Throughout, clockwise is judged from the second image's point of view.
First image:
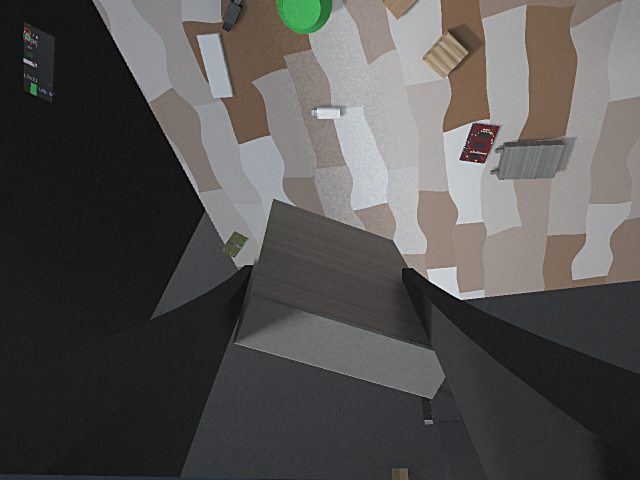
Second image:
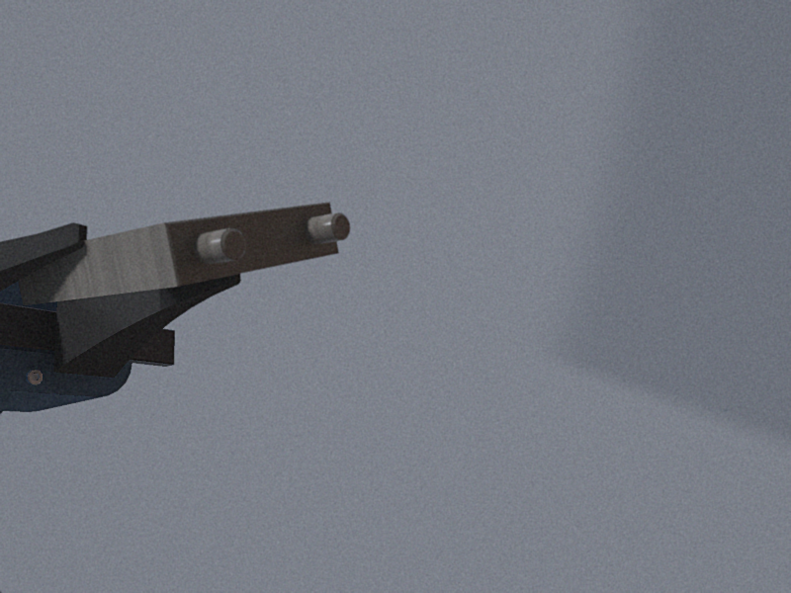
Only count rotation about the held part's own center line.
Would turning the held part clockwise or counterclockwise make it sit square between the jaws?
clockwise

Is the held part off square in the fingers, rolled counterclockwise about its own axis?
yes
